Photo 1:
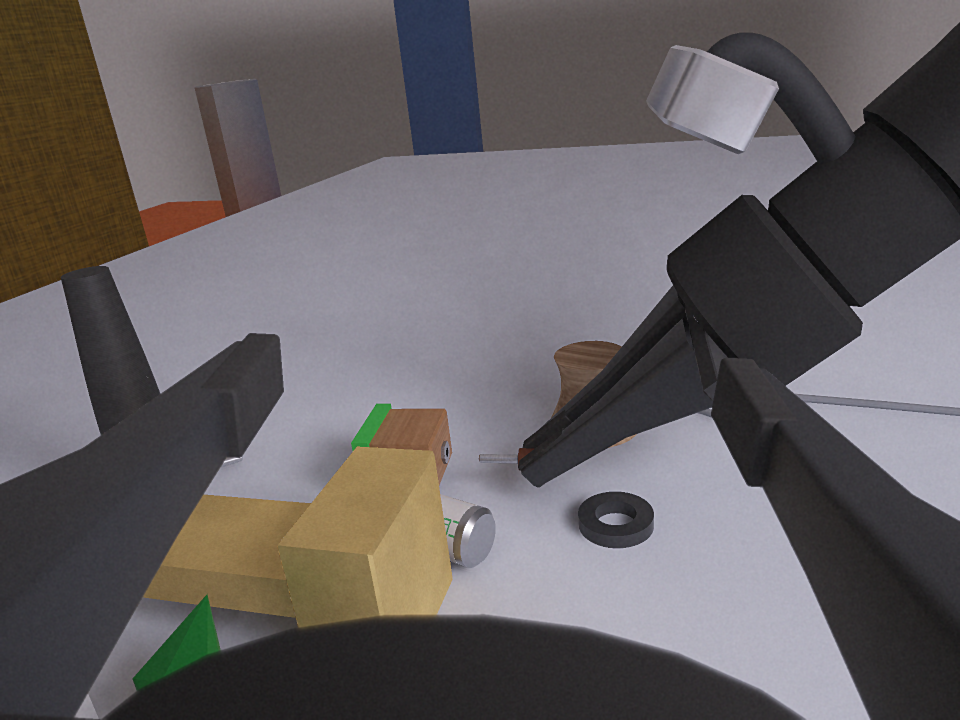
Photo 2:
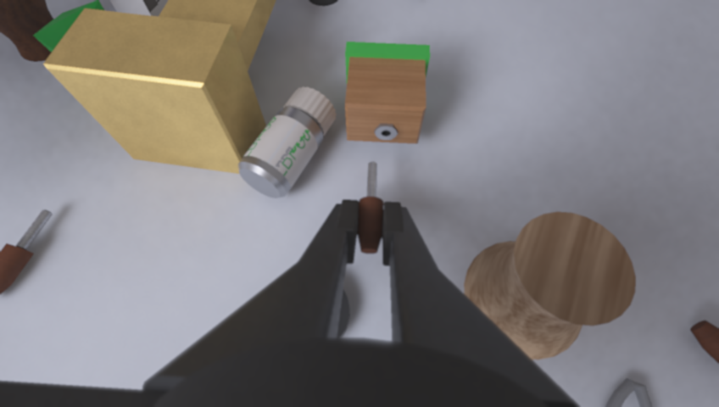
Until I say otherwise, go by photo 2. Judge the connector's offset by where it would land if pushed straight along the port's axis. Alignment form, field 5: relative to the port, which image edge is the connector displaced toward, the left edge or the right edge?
Left edge

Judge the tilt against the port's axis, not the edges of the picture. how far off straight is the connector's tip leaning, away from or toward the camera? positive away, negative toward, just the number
-2°

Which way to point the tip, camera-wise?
Away from the camera.
